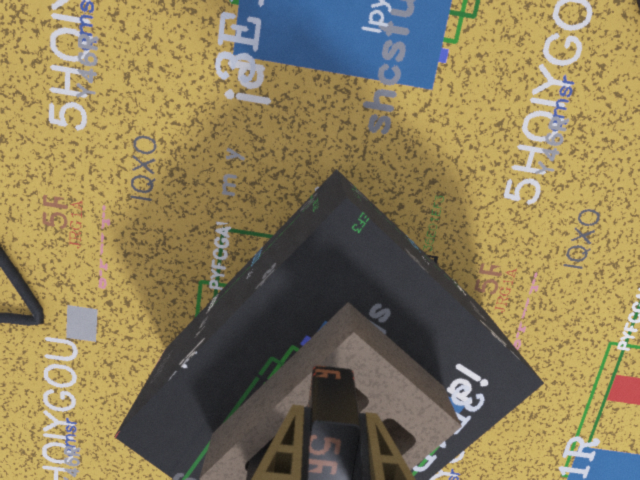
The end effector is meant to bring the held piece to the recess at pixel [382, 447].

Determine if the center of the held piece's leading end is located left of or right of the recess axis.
Left
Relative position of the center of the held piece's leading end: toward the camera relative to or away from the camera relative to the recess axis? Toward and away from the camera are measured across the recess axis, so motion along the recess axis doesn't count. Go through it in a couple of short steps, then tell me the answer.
Leading end at [330, 393], recess at [382, 447]
Gap along the axis ≈ 10.2 mm
Pushed straight in, it lands at [328, 374]
Its miss has a component of 79.6 px toward the camera
Scale that way ≈ 2.73 px/mm
Offset = 79.6 / 2.73 = 29.2 mm
Answer: Toward
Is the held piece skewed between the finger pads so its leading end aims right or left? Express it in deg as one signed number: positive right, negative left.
0
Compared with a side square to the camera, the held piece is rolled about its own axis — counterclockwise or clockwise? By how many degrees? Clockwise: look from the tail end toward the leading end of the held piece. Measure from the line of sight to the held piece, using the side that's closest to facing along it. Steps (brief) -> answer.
Across its leading end, its midline runs from [309, 390] to [350, 395]
Square to the camera, that would run from [309, 393] to [350, 392]
So it's rolled about 9° clockwise
Answer: Clockwise, 9°
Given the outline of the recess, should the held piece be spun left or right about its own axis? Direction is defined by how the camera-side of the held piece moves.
Right
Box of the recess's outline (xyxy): [346, 415, 419, 477]
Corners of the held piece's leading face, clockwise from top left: [313, 364], [354, 368], [346, 420], [306, 416]
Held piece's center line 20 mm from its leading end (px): [331, 440]
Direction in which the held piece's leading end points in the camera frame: [0.01, -0.28, 0.96]
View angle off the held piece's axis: 34°
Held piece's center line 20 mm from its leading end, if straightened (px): [332, 439]
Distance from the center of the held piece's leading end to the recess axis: 32.1 mm
